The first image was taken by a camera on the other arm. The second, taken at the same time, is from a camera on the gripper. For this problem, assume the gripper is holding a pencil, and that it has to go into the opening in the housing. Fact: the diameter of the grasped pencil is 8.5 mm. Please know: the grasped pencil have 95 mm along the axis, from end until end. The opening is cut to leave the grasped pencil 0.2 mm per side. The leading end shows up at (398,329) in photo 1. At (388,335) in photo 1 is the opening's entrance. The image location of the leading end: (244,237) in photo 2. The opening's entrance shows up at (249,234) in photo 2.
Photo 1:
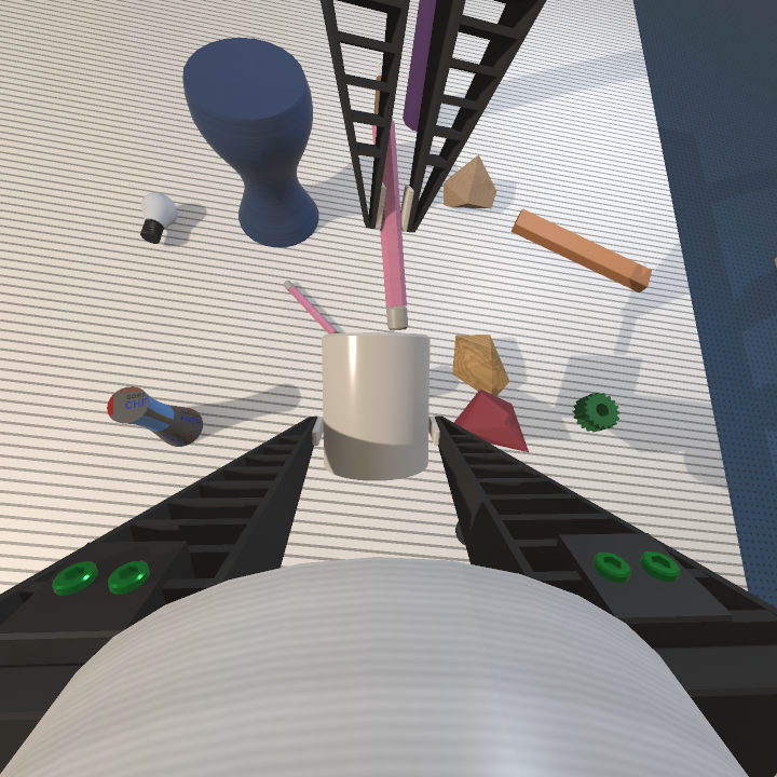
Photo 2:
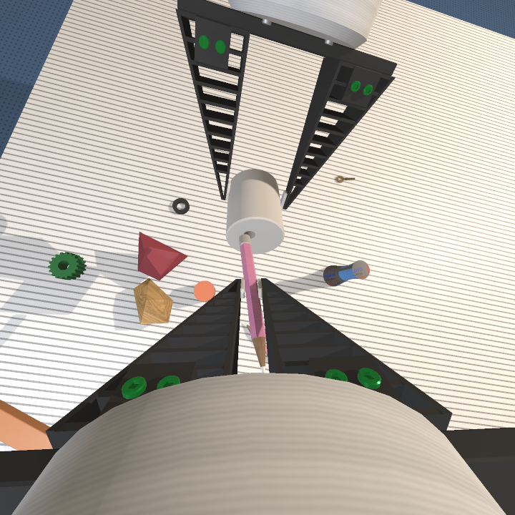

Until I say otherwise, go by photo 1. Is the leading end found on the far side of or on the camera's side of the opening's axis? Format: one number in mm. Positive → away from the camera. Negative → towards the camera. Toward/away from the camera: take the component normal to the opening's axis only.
1.0
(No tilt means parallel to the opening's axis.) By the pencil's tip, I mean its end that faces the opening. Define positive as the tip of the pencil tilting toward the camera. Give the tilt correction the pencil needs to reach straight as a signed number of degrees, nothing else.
6
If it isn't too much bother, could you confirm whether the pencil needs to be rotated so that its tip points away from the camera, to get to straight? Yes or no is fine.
No
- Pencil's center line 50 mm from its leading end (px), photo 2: (252,296)
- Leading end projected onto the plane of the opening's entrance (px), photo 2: (244,234)
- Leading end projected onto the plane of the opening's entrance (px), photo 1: (398,335)
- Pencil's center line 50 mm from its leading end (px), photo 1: (388,198)
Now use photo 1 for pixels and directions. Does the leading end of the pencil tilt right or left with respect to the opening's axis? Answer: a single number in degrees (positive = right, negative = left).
5
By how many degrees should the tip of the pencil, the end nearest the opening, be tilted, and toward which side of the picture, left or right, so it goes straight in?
5° to the left
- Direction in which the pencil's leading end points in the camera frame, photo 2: [-0.14, -0.78, 0.61]
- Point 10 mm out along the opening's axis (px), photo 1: (388,310)
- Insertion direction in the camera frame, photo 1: [0.00, 0.99, 0.10]
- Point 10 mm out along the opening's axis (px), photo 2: (249,245)
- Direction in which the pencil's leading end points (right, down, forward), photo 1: [0.08, 0.98, 0.20]
